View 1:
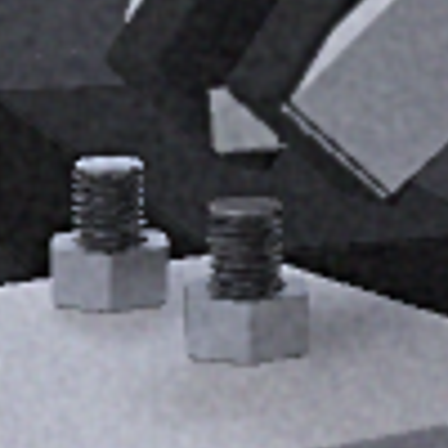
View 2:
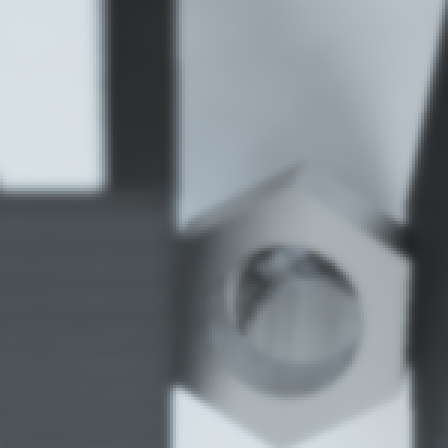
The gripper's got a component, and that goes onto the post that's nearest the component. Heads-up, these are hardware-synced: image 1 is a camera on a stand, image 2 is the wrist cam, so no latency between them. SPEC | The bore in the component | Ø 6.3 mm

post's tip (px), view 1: (245, 203)
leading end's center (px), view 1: (275, 145)
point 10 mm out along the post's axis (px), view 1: (244, 78)
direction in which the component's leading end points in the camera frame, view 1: [0.10, 0.99, 0.03]
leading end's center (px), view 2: (299, 290)
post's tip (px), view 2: (310, 343)
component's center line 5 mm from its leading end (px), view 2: (286, 322)
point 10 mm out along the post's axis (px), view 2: (323, 409)
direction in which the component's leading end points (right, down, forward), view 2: [0.16, -0.43, 0.89]
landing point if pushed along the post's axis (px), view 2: (294, 266)
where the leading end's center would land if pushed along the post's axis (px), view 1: (275, 196)
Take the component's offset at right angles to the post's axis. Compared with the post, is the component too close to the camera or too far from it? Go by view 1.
Too far
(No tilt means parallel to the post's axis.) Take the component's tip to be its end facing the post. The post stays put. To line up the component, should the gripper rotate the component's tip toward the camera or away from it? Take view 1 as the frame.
Rotate the tip 7° away from the camera.
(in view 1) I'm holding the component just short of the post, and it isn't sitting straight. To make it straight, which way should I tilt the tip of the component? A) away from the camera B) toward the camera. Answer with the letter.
A
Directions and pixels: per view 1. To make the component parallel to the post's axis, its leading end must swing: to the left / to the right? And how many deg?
6° left
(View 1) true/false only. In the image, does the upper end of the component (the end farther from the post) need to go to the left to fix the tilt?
false
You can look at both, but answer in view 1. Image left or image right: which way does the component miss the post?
Image right
